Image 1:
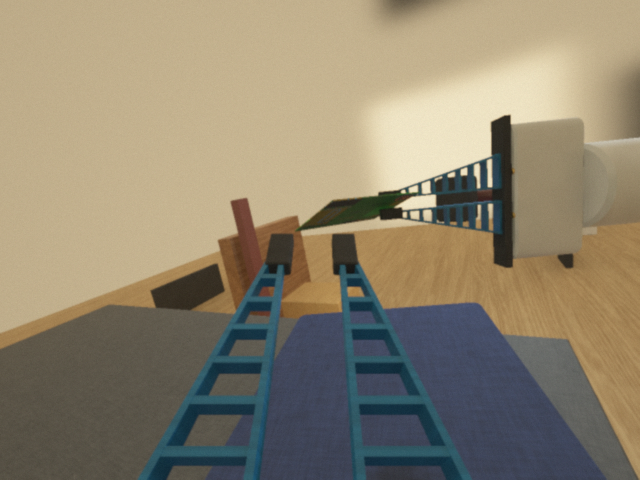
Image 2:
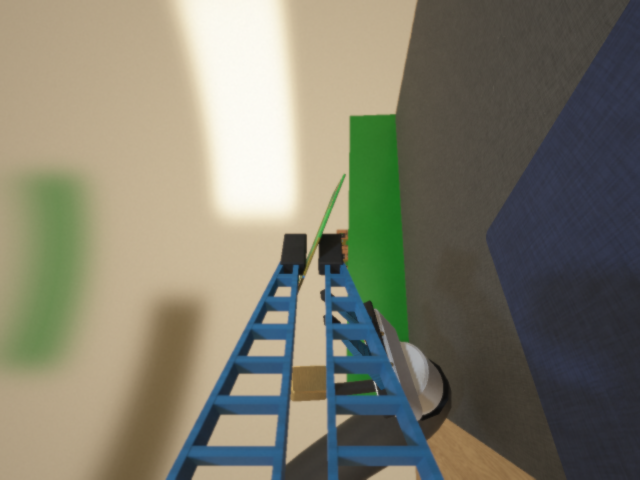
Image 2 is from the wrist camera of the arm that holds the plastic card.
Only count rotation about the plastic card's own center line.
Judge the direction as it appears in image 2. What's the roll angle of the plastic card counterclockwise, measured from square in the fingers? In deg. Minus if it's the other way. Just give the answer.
-22
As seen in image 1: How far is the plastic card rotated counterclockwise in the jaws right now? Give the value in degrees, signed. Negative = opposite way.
22
